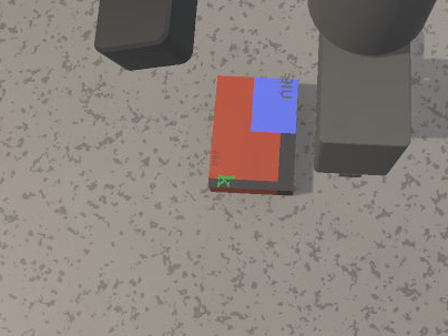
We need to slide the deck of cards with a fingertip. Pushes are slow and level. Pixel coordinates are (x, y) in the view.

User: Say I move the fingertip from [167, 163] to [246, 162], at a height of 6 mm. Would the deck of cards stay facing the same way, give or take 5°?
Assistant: No.
